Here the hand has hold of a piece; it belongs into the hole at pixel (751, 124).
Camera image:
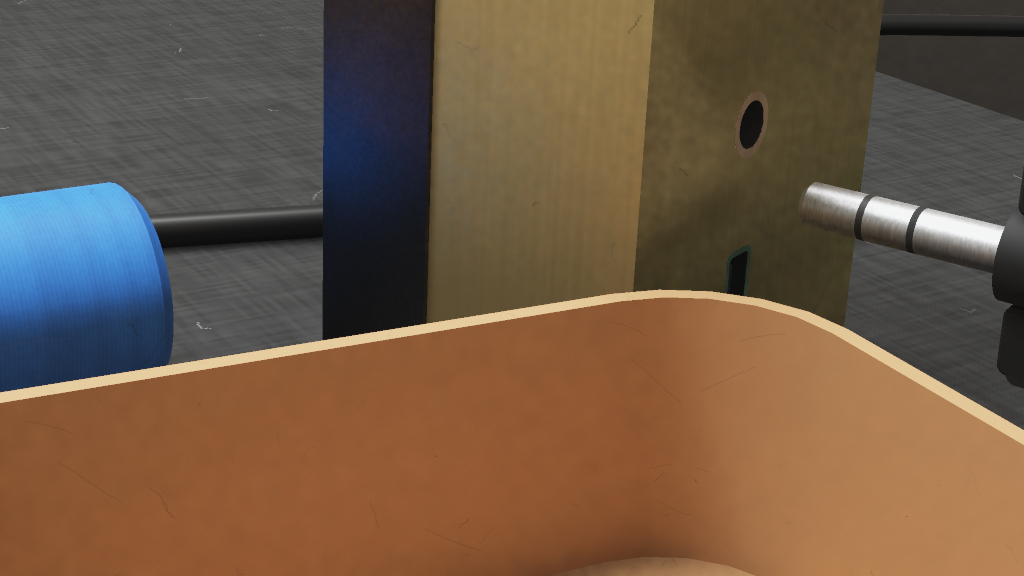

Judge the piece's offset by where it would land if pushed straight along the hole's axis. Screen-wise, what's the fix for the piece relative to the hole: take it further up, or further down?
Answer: Take it further up on the screen.

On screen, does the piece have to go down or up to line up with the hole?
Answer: Up

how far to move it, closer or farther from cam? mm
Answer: closer, 9 mm

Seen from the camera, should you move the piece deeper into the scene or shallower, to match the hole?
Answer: Shallower

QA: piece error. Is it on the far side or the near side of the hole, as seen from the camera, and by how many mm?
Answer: Far side, 9 mm
